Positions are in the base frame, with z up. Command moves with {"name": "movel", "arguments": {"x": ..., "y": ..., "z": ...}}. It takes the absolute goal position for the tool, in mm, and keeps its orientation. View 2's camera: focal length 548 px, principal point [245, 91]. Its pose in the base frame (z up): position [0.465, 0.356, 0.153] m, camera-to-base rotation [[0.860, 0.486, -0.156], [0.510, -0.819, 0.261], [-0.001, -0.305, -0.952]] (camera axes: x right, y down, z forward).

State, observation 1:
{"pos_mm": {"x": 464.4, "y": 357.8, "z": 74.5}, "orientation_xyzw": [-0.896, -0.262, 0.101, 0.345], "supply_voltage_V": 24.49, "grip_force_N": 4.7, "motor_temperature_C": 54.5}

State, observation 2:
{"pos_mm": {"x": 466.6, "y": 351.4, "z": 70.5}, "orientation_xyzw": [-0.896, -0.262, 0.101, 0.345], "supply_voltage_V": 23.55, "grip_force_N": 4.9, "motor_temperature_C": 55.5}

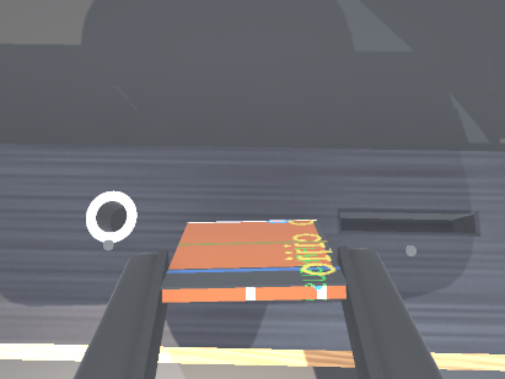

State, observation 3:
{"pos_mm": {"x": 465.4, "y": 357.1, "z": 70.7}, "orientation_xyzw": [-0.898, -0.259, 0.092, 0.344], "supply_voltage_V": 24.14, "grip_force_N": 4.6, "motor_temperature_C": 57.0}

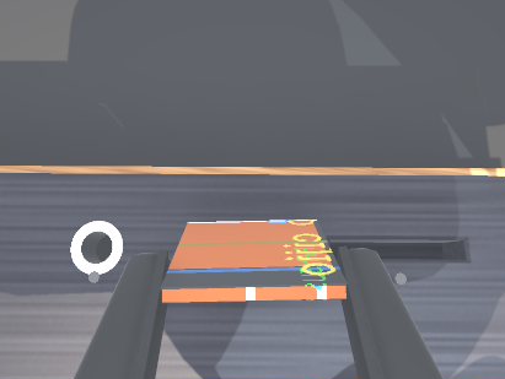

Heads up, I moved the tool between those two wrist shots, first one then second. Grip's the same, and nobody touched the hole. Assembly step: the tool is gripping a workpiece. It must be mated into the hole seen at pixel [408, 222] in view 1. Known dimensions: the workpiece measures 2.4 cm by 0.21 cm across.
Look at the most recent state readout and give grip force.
4.6 N

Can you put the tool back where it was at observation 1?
{"name": "movel", "arguments": {"x": 464.4, "y": 357.8, "z": 74.5}}
